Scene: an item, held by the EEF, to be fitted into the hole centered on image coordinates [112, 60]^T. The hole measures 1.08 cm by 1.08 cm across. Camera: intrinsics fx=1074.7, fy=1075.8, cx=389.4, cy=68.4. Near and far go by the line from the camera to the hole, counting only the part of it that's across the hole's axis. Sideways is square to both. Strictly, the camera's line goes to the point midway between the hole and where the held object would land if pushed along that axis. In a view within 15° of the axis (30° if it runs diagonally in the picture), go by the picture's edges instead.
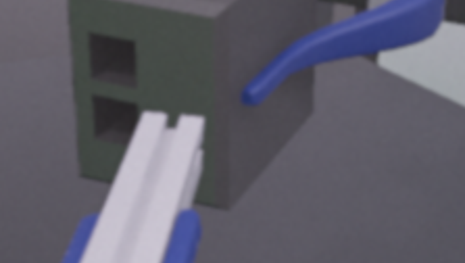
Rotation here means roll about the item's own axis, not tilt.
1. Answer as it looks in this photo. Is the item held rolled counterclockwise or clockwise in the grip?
clockwise

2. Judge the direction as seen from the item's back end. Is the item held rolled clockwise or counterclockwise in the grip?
clockwise

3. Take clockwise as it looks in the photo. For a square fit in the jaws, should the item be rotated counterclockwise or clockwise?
counterclockwise
